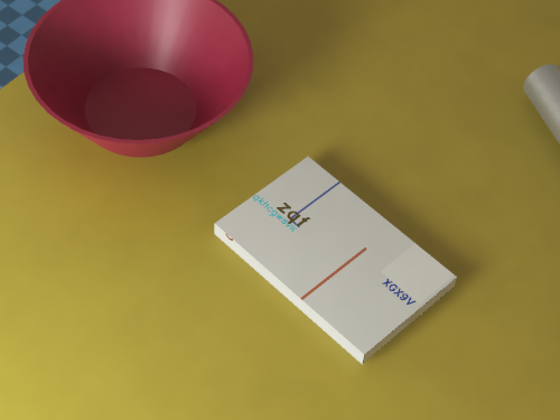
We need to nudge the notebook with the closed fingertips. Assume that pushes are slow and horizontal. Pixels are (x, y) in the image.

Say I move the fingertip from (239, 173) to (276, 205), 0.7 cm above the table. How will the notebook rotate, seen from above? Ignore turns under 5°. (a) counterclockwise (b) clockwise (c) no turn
c
